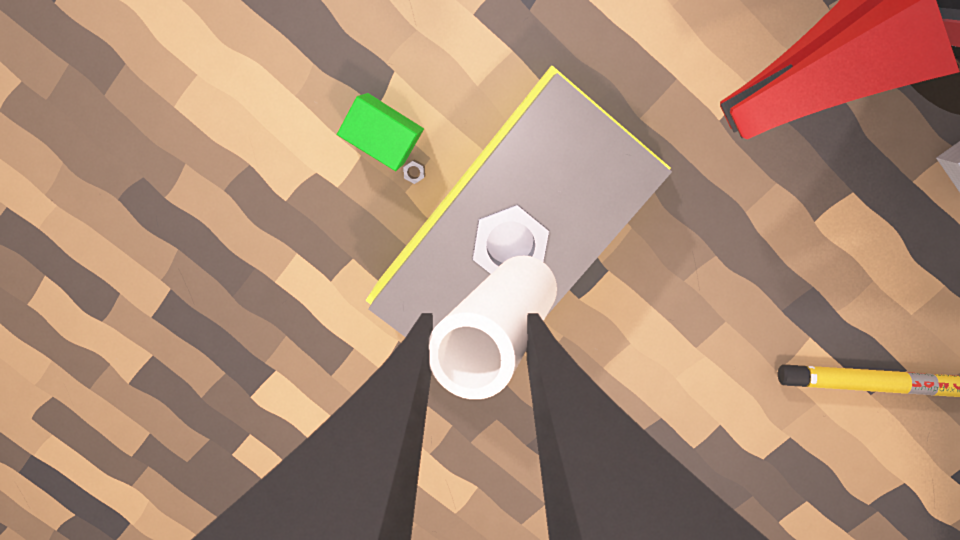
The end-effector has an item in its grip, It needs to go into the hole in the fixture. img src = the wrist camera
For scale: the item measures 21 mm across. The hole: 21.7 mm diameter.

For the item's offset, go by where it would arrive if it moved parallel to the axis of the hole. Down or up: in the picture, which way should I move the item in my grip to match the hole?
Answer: down

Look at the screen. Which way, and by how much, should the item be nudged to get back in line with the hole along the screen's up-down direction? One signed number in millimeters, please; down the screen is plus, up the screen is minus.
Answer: +2.3 mm

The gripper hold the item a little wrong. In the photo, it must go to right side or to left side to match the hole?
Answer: Left side

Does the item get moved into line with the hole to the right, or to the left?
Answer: left

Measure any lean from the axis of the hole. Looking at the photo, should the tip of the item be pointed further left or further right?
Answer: It should be pointed further left.

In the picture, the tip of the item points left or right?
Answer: right

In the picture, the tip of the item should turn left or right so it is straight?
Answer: left
